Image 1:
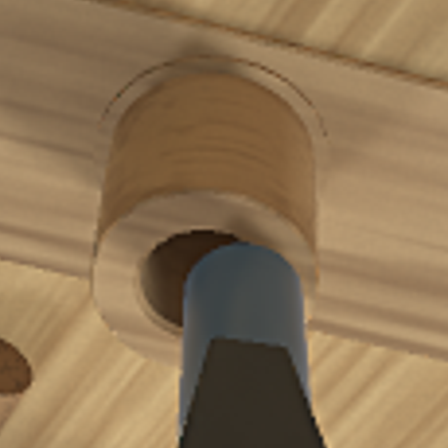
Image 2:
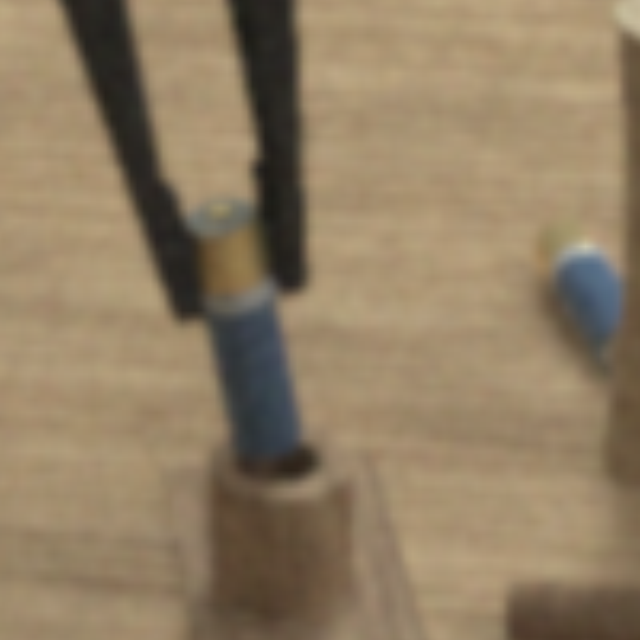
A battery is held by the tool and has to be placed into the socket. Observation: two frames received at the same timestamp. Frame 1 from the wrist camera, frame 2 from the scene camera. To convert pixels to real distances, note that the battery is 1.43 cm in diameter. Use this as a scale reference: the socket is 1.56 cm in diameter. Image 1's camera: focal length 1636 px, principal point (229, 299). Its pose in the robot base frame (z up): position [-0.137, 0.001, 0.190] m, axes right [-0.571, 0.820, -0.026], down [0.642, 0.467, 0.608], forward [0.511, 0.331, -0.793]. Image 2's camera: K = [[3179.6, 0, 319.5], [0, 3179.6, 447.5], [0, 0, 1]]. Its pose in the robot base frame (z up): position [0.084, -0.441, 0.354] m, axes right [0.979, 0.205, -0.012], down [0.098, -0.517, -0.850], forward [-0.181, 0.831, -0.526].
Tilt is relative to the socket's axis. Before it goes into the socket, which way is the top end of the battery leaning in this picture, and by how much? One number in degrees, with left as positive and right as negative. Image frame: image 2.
9°
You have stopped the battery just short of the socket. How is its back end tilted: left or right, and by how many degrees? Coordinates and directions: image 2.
Left, 9°
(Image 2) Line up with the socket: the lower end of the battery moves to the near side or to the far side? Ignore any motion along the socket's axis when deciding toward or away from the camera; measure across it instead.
Near side
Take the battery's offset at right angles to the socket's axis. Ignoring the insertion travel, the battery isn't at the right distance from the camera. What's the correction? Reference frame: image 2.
Bring it closer to the camera.
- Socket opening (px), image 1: (203, 286)
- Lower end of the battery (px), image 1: (243, 294)
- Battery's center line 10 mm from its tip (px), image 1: (244, 336)
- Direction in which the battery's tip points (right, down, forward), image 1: [0.00, -0.48, 0.88]
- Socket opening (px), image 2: (279, 460)
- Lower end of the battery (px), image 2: (267, 438)
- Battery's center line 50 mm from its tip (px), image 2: (220, 215)
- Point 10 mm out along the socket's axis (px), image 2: (278, 415)
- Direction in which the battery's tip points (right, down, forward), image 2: [0.16, 0.82, 0.55]
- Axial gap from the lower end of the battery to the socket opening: 2.3 mm
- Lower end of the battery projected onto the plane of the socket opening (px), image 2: (267, 448)
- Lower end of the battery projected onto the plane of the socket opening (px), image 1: (243, 283)
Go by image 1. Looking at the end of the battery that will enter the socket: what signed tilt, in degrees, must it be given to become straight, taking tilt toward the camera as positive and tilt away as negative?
9°
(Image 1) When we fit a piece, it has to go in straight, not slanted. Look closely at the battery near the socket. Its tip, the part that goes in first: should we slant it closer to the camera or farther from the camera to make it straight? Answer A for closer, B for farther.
A
